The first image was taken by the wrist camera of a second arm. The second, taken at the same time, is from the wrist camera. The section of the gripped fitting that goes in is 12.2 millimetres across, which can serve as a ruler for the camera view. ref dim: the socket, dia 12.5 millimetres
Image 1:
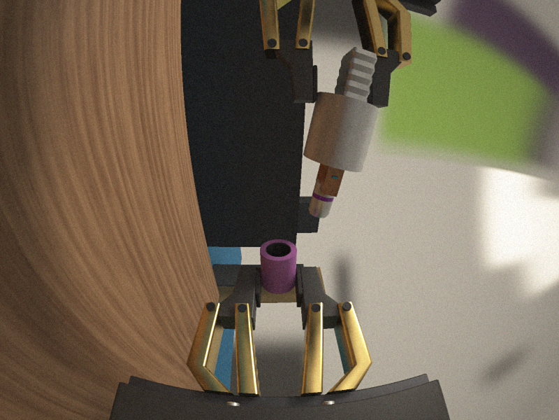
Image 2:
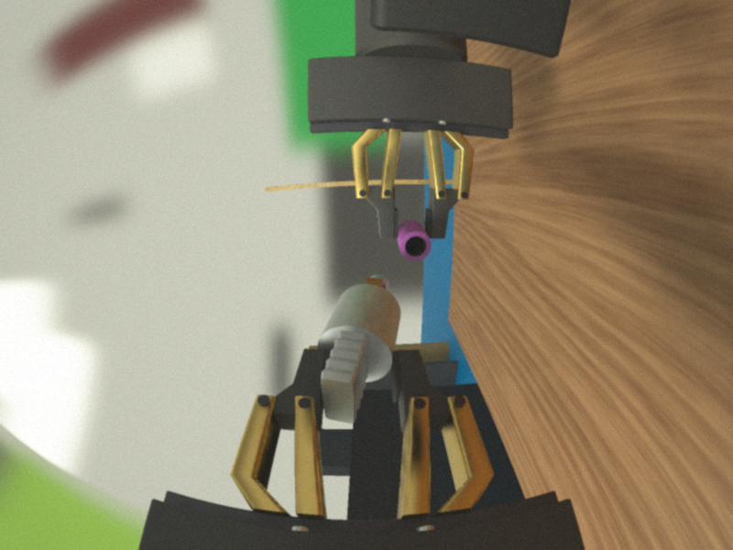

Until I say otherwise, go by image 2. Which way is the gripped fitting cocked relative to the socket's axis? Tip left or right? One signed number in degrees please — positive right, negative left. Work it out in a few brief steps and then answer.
Tip at (378, 281)
50 mm back along its center line: (361, 334)
If it were straight, that would be at (383, 334)
The difference has a component of 21.6 px left
At about 2.16 px/mm, that's 21.6 / 2.16 = 10.0 mm
Its back end leans asin(10.0 / 50) = 12° that way, so its tip points right
Answer: 12

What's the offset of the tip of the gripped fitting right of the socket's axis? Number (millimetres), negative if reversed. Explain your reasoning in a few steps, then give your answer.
Tip at (378, 281), socket at (415, 246)
Gap along the axis ≈ 11.9 mm
Pushed straight in, it lands at (378, 272)
Its miss has a component of 42.4 px left
Scale that way ≈ 1.61 px/mm
Offset = 42.4 / 1.61 = 26.3 mm
Answer: -26.3

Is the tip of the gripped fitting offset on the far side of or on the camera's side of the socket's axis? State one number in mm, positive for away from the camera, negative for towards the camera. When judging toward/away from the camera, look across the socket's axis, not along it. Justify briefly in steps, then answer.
Image 2: tip at (378, 281), socket at (415, 246)
Image 1: tip at (317, 213), socket at (278, 249)
Let g be the gap along the axis, d the offset away from image 2's camera, and s the offset to the right in image 2
s ≈ -26.3 mm
In image 2 it looks 11.5 mm out along the axis: 0.4 g + 0.9 d + 0.16 s = 11.5
In image 1 it looks 20.1 mm out along the axis: 0.82 g + 0.56 d - 0.14 s = 20.1
Solving: g = 11.6 mm, d = 12.3 mm
Answer: 12.3

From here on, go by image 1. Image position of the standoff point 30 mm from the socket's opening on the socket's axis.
(278, 196)

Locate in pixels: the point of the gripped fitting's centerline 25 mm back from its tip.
(329, 172)

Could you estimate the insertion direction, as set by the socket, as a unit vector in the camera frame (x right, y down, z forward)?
[0.00, 0.90, 0.43]

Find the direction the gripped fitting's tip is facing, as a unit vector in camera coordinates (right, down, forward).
[-0.20, 0.89, 0.40]

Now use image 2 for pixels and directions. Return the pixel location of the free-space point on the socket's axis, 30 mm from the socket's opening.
(424, 267)

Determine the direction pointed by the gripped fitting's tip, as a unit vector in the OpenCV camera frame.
[0.20, -0.47, 0.86]

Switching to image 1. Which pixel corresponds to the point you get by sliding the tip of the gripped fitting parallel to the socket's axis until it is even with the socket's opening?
(316, 231)

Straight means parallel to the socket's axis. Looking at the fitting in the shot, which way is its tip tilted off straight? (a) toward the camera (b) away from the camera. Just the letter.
a

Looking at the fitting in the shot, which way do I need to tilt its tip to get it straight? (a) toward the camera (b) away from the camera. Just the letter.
b
